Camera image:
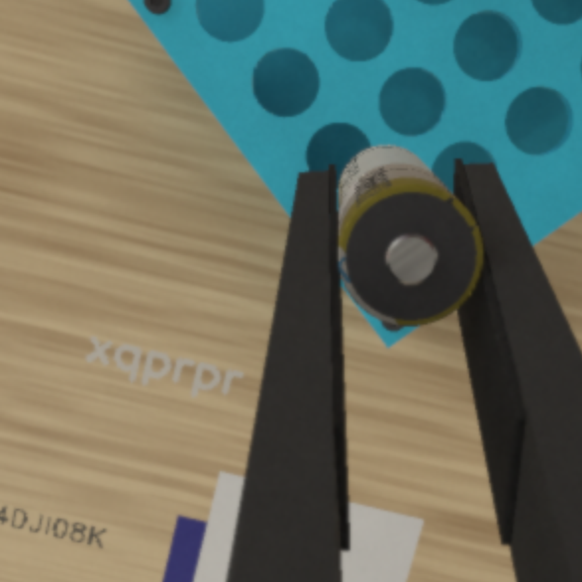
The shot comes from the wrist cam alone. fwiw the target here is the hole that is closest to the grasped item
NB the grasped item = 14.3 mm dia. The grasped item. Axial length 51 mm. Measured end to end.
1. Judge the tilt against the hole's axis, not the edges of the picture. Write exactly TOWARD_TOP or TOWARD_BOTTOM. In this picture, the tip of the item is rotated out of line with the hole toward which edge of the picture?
TOWARD_TOP
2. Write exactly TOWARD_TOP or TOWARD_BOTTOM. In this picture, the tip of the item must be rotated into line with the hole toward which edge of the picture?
TOWARD_BOTTOM
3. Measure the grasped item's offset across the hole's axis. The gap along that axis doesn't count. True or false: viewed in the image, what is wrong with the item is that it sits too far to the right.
True
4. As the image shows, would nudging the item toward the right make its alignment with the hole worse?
Yes
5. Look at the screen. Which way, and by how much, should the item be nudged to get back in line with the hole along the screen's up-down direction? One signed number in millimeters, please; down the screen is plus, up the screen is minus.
-2 mm
